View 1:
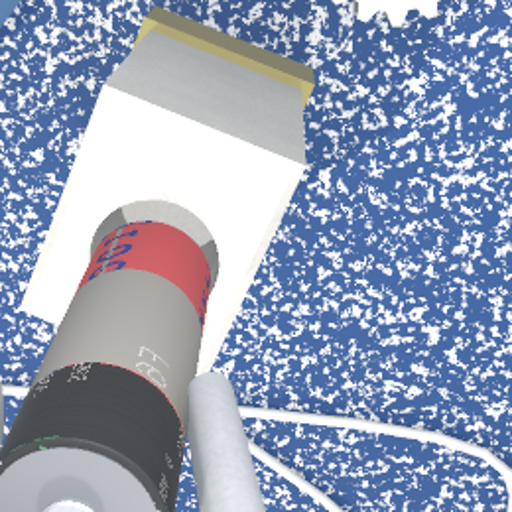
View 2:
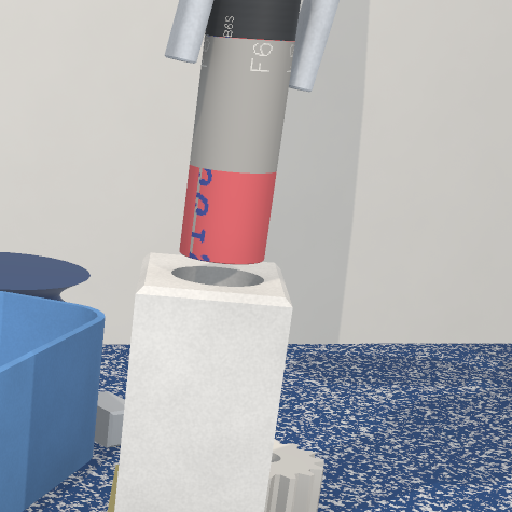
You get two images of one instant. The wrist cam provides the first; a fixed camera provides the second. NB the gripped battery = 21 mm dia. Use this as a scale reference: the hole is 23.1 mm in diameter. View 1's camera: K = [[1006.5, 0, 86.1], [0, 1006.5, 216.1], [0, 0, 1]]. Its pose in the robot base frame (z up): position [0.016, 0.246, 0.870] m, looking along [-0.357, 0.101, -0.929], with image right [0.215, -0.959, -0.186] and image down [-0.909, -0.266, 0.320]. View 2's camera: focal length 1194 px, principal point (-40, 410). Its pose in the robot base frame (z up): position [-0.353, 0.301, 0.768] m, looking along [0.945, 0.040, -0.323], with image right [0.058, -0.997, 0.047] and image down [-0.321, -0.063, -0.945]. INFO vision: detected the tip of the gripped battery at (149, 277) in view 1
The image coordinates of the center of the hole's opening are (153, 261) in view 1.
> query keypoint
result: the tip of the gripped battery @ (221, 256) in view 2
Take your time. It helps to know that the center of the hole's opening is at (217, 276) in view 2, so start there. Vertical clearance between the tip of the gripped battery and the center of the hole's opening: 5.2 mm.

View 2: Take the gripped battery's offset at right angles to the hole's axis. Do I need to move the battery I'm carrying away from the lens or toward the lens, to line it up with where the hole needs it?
I need to move it away from the lens.
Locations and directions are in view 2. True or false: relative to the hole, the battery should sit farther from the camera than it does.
True
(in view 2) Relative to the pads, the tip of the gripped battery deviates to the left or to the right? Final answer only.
right
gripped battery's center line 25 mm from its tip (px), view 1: (129, 341)
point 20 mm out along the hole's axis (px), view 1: (137, 307)
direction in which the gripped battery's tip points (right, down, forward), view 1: [0.18, -0.32, 0.93]
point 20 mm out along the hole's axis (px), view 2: (226, 196)
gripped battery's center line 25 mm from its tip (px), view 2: (234, 155)
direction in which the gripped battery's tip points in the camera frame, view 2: [-0.06, 0.94, 0.32]
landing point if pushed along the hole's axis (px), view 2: (218, 276)
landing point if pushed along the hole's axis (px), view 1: (153, 266)
